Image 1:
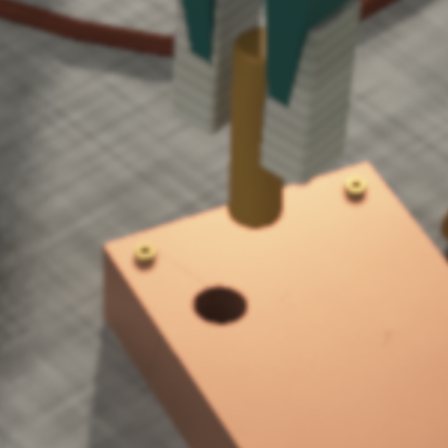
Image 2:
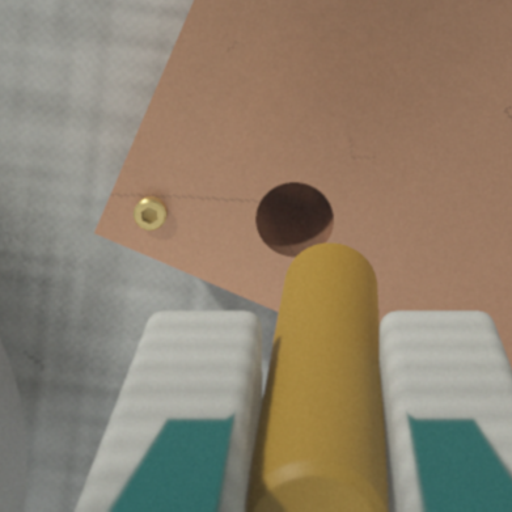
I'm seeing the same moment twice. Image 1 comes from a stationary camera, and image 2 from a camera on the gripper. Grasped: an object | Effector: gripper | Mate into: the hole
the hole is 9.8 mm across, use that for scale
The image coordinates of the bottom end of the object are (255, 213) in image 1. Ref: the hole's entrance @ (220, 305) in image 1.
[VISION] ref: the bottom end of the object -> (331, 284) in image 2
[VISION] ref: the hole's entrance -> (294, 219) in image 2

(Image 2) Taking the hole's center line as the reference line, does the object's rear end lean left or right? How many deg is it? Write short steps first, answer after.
Leading end at (331, 284)
30 mm back along its center line: (318, 477)
If it were straight, that would be at (328, 480)
The difference has a component of 10.2 px left
At about 14.92 px/mm, that's 10.2 / 14.92 = 0.7 mm
Its rear end leans asin(0.7 / 30) = 1° that way, so its leading end points right
Answer: left, 1°
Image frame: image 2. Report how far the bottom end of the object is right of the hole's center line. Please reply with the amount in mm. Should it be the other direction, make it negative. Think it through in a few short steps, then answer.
Leading end at (331, 284), hole at (294, 219)
Gap along the axis ≈ 22.9 mm
Pushed straight in, it lands at (332, 203)
Its miss has a component of 36.2 px right
Scale that way ≈ 8.09 px/mm
Offset = 36.2 / 8.09 = 4.5 mm
Answer: 4.5
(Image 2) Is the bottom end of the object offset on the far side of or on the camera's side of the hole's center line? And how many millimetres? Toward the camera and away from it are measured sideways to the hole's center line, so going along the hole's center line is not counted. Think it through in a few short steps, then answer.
Image 2: leading end at (331, 284), hole at (294, 219)
Image 1: leading end at (255, 213), hole at (220, 305)
Let g be the gap along the axis, d the offset away from image 2's camera, and s the offset to the right in image 2
s ≈ 4.5 mm
In image 2 it looks 5.8 mm out along the axis: 0.36 g + 0.93 d - 0.05 s = 5.8
In image 1 it looks 15.5 mm out along the axis: 0.71 g - 0.53 d - 0.46 s = 15.5
Solving: g = 23.0 mm, d = -2.4 mm
Answer: camera's side, 2.4 mm
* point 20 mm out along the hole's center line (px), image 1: (224, 220)
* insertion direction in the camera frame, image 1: [-0.01, 0.70, 0.72]
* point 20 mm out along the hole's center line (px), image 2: (285, 291)
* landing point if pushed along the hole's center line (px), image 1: (248, 311)
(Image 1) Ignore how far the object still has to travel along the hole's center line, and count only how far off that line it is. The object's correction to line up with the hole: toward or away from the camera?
Away
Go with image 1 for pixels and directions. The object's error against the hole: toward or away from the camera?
Toward
